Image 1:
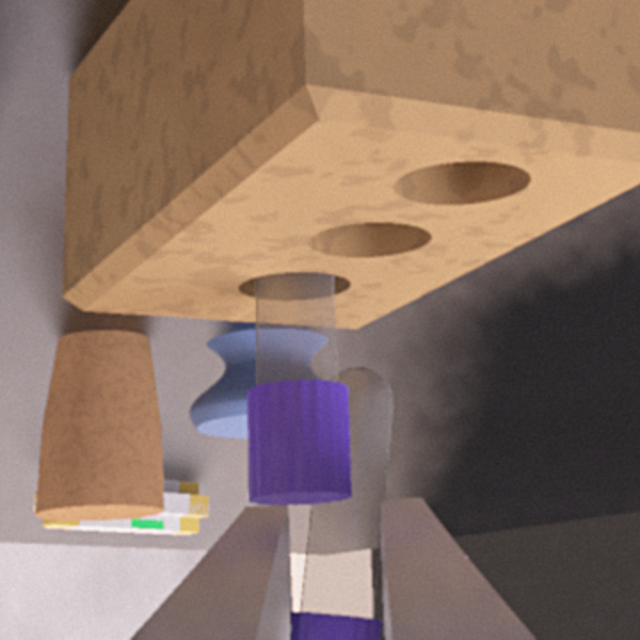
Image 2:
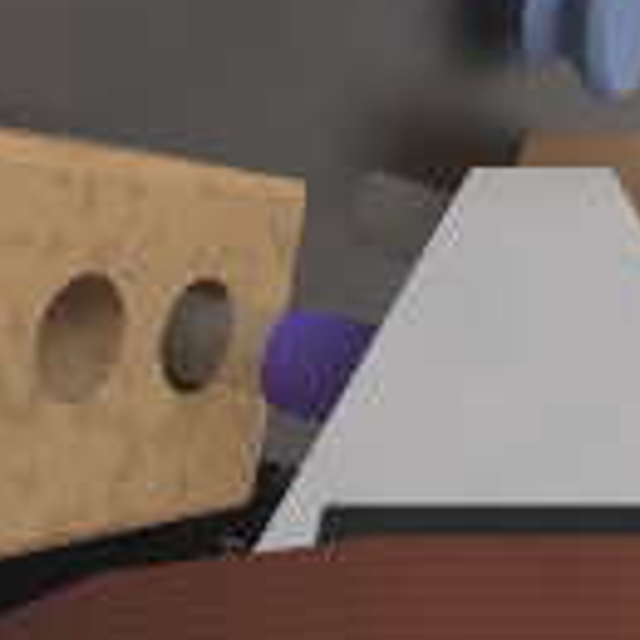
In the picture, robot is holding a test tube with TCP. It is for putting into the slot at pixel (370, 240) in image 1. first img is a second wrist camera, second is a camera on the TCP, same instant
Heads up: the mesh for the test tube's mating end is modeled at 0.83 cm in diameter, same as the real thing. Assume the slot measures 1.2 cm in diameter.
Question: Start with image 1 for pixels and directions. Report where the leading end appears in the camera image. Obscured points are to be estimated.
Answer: (361,368)
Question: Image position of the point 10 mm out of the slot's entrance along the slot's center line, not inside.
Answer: (374,343)
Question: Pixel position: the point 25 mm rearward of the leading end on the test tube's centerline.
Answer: (339,588)
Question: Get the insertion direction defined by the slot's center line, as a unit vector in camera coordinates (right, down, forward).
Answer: [-0.05, -0.93, 0.36]
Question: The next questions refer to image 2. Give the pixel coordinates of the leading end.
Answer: (346,200)
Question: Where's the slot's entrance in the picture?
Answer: (81,339)
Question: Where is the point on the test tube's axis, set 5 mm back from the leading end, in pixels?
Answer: (386,213)
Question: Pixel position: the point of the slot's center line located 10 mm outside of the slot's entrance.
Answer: (173,362)
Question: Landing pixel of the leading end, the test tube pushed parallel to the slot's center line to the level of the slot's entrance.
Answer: (311,193)
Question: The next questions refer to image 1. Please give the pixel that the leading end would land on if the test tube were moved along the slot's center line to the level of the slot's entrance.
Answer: (359,330)
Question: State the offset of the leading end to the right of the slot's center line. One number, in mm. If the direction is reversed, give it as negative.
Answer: -1.5
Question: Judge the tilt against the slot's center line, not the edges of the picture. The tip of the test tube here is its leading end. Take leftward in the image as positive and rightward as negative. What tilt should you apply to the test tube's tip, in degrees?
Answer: 8°
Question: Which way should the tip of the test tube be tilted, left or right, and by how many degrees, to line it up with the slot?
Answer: Left, 8 degrees
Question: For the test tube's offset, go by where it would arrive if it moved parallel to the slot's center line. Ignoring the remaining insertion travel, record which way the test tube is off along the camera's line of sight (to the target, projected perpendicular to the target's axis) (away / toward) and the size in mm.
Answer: Away, 38.0 mm
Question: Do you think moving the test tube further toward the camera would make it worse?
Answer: No
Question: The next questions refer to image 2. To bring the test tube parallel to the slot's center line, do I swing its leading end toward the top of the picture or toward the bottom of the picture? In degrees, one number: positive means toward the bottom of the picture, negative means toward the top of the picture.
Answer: +7
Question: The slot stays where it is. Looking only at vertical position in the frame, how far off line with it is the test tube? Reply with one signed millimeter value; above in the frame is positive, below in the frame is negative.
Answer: +19.0 mm
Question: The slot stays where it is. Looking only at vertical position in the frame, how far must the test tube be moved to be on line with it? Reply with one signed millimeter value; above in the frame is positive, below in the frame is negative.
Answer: -19.0 mm
